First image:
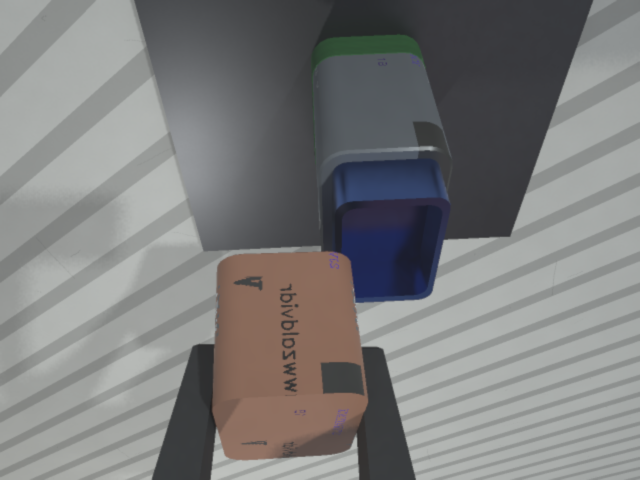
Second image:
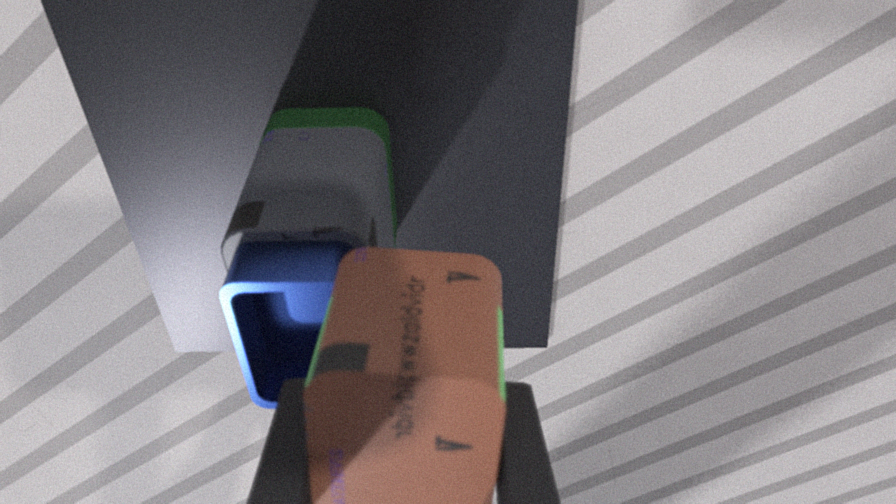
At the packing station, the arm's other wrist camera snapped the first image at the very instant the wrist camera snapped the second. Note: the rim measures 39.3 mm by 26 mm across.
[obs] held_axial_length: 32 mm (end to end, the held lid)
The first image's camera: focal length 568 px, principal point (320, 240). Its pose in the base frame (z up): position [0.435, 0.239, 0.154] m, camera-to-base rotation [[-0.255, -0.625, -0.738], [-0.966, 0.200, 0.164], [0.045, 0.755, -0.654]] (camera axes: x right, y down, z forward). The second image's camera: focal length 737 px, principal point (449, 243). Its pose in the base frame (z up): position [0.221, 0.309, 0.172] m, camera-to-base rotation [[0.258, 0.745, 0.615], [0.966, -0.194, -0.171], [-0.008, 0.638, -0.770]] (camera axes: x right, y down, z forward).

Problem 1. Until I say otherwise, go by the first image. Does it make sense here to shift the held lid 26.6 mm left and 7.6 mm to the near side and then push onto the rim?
No. That move goes the wrong way. Tilt the held lid's back end 6° to the near side, pivoting on its leading end. Roll it 4° counterclockwise, as seen from its back end. Move the held lid 26.6 mm right and 7.6 mm to the near side. Then slide it straight on.
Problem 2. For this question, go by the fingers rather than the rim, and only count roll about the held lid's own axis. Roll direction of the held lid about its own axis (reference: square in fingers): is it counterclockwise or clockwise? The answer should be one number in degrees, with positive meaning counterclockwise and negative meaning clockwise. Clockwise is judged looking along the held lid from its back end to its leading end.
0
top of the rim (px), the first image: (388, 255)
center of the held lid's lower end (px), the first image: (283, 300)
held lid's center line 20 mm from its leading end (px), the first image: (287, 377)
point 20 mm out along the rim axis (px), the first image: (399, 325)
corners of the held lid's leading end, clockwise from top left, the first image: (214, 253), (353, 249), (336, 336), (228, 341)
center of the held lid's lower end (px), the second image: (417, 340)
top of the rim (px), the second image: (297, 350)
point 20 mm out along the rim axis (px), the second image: (279, 429)
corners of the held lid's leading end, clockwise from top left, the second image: (337, 244), (504, 255), (484, 422), (343, 412)
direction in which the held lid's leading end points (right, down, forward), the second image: [0.04, -0.56, 0.83]
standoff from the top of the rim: 5.6 mm
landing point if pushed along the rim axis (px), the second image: (418, 320)
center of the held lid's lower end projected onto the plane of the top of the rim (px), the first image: (283, 282)
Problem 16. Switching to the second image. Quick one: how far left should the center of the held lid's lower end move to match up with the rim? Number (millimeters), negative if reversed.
23.9
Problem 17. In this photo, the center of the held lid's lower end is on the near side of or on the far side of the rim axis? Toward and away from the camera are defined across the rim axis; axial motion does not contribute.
near side
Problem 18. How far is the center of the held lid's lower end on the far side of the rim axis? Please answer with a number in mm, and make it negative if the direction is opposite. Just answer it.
-13.9
